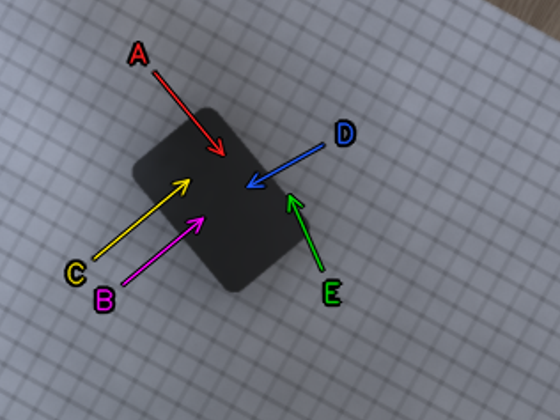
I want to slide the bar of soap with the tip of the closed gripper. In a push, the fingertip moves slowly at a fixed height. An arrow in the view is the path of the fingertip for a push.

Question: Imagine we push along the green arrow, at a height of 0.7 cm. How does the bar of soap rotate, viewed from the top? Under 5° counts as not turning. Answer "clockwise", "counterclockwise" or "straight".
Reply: counterclockwise
